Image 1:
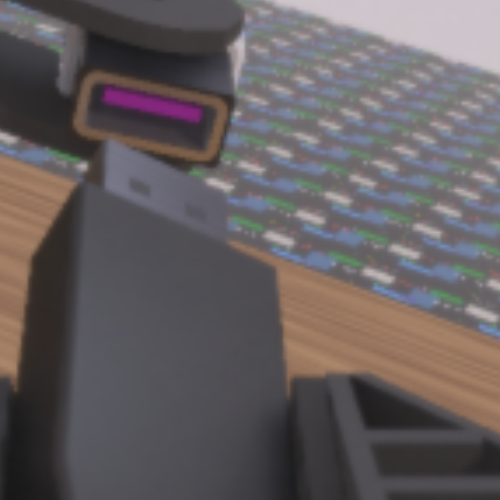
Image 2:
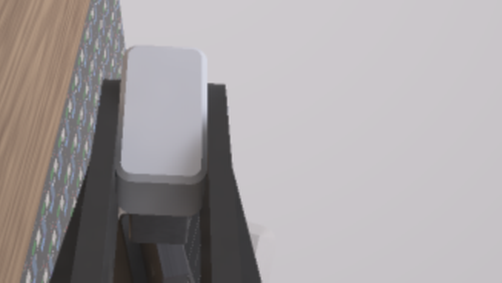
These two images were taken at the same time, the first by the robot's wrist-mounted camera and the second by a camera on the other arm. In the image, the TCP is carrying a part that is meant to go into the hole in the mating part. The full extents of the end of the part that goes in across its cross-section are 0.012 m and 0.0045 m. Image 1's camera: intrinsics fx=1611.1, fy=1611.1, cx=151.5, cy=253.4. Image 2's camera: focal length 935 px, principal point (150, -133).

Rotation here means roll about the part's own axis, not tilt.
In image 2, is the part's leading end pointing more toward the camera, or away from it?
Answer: toward

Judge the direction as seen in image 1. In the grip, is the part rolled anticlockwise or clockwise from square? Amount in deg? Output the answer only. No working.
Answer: 28.3° clockwise

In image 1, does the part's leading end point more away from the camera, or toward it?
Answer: away

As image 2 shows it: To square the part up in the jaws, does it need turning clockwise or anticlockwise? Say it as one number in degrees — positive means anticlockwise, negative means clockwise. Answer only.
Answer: -28.3
